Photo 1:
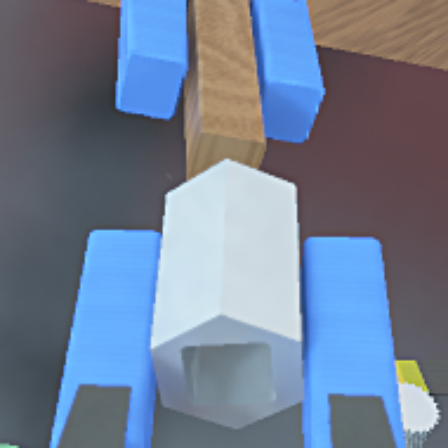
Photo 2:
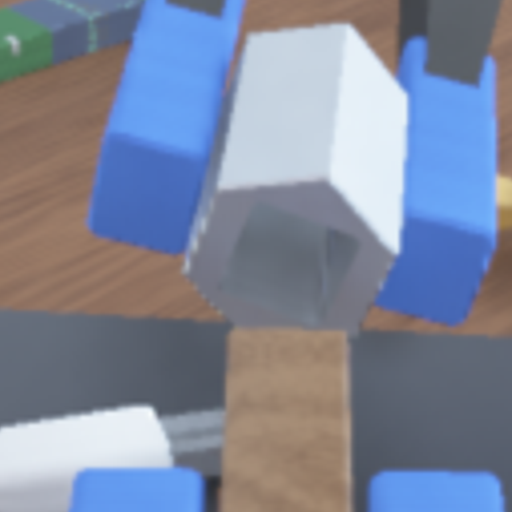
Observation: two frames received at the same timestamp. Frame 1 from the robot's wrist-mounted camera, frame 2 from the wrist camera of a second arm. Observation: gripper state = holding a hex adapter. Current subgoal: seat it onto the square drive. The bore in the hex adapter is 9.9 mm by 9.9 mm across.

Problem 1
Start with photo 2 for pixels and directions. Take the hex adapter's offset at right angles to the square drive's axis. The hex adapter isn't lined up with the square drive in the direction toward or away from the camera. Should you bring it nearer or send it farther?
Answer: Farther

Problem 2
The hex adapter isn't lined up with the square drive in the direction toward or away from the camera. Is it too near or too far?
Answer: Too near

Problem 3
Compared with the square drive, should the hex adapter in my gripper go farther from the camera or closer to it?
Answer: It should go farther from the camera.

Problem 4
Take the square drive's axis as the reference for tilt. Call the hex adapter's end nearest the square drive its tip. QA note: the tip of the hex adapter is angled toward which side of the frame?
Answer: Left

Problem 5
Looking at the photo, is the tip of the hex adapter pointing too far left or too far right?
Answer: It's pointing too far left.

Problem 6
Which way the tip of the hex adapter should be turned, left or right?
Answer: It should be turned to the right.
